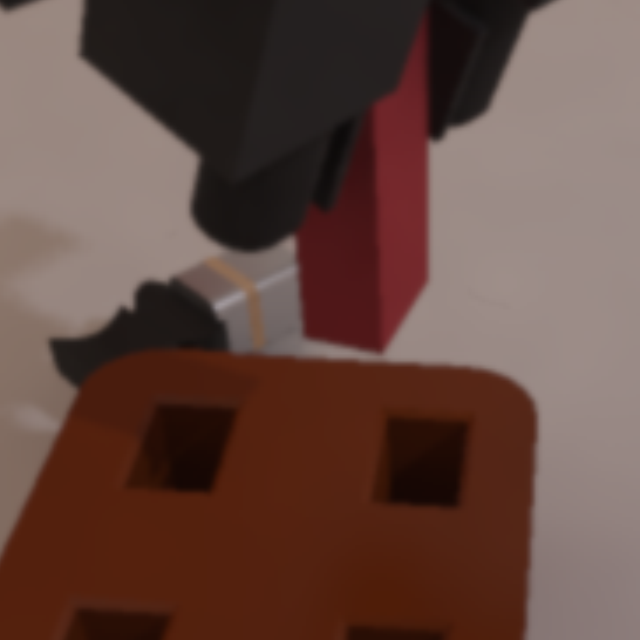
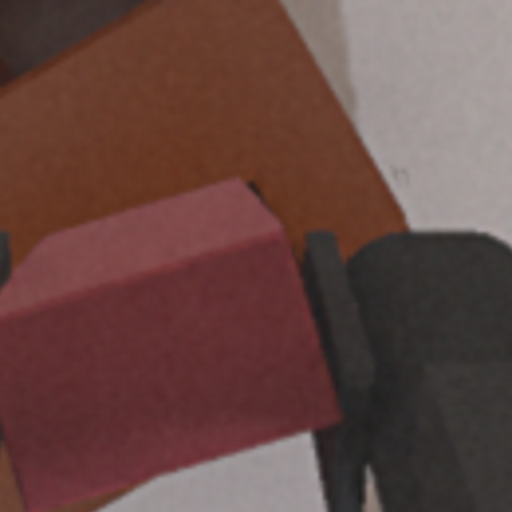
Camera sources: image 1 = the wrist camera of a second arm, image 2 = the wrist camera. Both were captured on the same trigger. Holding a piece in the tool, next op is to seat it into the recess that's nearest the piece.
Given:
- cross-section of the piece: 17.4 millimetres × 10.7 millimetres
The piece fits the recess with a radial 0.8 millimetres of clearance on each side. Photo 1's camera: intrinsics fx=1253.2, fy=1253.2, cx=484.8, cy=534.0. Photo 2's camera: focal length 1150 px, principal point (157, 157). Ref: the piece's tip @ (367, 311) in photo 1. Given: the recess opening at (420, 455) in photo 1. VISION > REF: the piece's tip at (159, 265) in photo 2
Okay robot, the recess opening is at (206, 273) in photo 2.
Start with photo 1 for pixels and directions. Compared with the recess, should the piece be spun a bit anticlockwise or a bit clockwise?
anticlockwise
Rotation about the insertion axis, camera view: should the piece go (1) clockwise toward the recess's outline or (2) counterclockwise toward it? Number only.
2
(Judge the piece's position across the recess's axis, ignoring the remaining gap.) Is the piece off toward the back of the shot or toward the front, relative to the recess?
Toward the front
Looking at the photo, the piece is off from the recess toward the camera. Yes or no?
Yes
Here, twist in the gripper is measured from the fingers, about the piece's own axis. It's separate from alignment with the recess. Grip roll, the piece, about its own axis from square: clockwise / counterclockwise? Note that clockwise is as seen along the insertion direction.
counterclockwise
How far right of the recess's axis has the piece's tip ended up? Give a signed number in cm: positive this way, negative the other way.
-0.6
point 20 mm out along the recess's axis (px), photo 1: (418, 343)
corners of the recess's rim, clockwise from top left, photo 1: (386, 411), (468, 416), (457, 503), (369, 497)
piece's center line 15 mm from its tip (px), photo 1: (363, 208)
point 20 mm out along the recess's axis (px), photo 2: (211, 305)
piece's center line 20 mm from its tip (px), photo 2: (158, 306)
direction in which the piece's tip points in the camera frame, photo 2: [0.01, -0.05, 1.00]
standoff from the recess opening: 2.6 cm
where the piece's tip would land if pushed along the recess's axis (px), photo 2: (164, 231)
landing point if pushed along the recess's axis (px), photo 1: (376, 460)
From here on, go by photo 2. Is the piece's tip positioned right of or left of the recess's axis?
left
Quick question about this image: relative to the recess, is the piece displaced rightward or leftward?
It's displaced leftward.
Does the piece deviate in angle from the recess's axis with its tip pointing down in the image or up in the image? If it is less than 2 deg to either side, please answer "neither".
neither
